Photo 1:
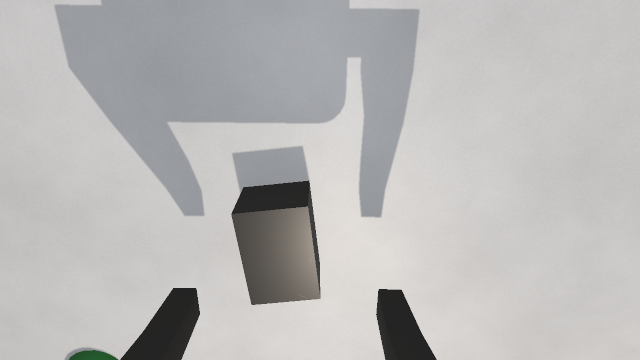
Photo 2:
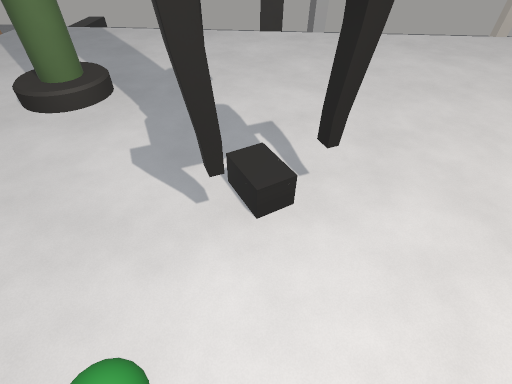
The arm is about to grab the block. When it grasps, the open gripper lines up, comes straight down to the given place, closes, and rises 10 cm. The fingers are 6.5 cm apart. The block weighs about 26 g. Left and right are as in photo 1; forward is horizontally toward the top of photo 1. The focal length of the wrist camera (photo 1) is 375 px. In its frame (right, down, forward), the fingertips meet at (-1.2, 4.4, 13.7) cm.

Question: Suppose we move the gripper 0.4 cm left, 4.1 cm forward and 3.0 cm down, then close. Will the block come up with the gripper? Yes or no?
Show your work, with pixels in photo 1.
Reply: Open fingertips: (197, 166) and (361, 168)
Their height above the table: 0.6 cm
Way in: clear.
Between the pads: nothing. They close 0.2 cm to the side of it.
Answer: No

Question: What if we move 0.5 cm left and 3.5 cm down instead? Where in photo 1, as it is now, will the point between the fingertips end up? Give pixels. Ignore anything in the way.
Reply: (283, 249)

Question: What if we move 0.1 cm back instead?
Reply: (288, 303)

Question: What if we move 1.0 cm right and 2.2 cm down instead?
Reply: (315, 266)

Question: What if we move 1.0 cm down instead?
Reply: (289, 284)

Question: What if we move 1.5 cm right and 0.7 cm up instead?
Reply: (329, 315)
